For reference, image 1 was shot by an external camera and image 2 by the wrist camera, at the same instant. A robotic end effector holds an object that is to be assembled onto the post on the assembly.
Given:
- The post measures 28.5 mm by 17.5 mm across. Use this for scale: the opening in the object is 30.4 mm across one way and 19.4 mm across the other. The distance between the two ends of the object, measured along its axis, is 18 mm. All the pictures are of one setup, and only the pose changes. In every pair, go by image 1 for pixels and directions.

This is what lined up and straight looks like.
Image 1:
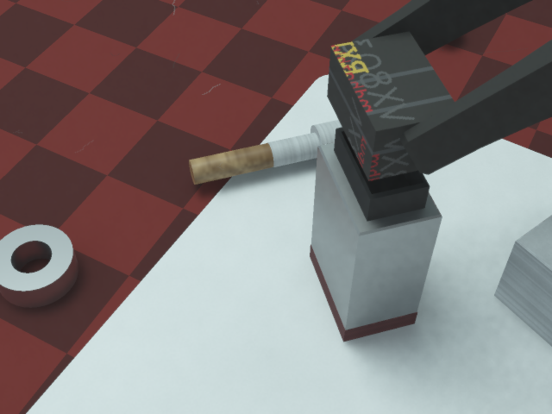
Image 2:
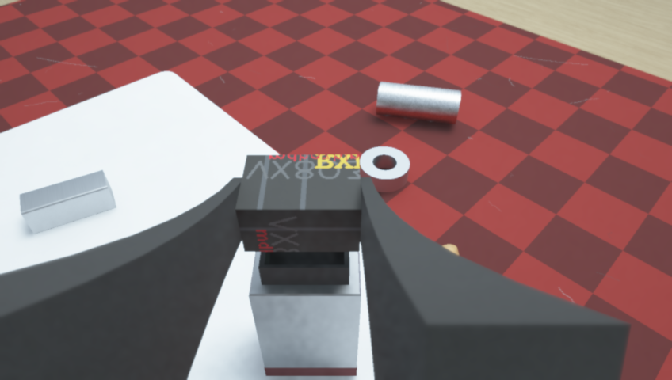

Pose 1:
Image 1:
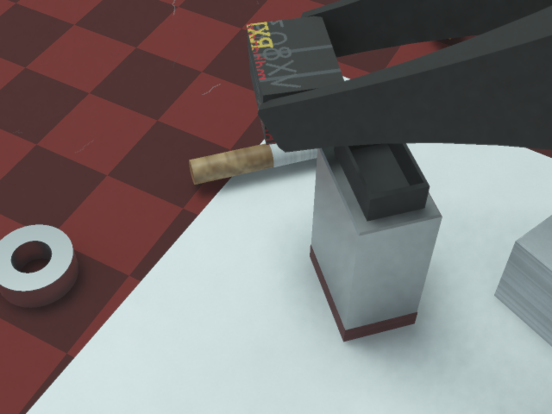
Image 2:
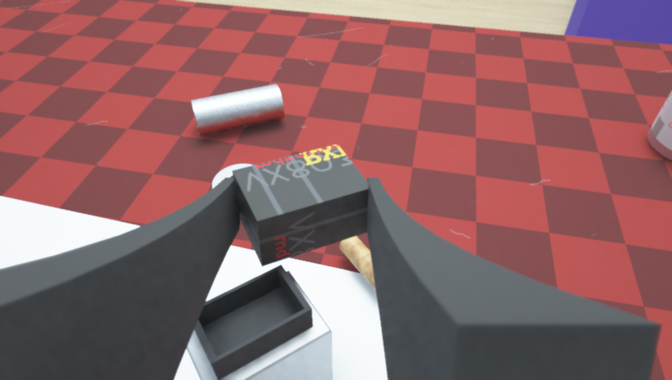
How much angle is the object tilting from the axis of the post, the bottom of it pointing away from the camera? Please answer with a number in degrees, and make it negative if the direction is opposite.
-2.6

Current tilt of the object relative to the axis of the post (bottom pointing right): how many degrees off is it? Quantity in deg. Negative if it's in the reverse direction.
+2.9

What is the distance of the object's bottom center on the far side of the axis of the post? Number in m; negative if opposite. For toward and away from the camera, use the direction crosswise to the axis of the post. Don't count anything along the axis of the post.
+0.017
